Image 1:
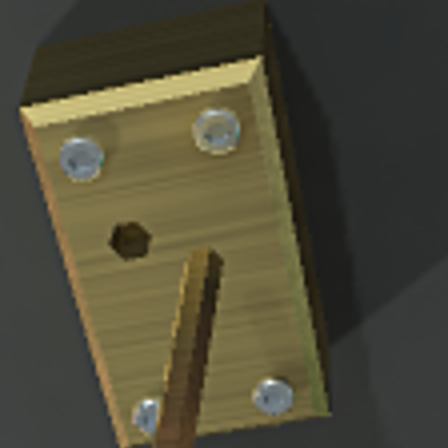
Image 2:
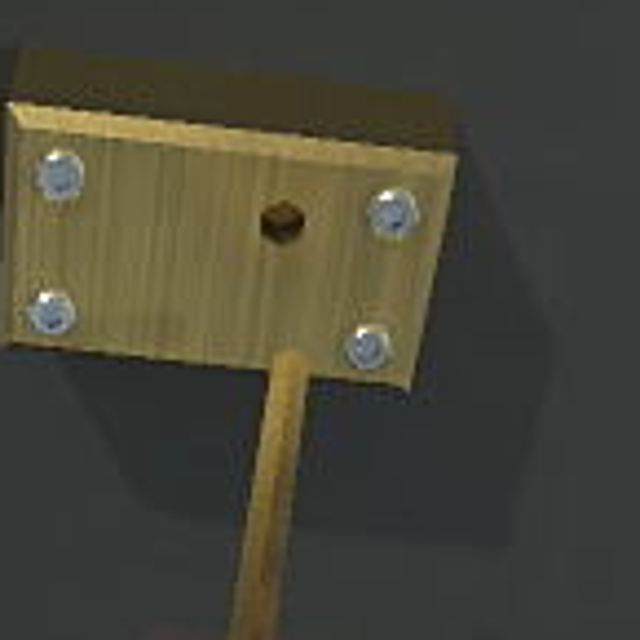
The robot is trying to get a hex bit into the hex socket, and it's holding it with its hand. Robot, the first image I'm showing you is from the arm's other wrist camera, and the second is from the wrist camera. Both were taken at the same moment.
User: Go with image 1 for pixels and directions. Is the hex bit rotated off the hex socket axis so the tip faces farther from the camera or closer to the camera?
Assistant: closer

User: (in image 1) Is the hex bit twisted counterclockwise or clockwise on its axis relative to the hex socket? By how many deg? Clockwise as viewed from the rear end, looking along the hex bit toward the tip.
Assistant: 0 deg

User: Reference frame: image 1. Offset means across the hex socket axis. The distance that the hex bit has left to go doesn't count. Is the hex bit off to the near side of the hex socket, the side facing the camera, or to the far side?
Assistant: near

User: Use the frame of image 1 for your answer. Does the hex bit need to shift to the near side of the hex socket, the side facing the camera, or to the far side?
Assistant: far
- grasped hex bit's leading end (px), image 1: x=204, y=261
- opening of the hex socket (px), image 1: x=130, y=241
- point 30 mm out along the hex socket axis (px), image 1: x=104, y=398
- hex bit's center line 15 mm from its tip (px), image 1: x=188, y=355
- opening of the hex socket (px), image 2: x=282, y=224
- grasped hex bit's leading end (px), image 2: x=290, y=366
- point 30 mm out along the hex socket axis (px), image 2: x=287, y=378
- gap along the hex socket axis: 1.1 cm
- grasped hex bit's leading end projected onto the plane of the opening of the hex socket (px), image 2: x=288, y=312
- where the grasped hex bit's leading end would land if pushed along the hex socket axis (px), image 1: x=210, y=208

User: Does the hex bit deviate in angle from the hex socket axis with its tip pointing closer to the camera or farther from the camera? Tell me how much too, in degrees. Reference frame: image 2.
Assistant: 5 deg farther

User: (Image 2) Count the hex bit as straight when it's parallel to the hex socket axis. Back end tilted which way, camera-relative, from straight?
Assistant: Toward the camera.
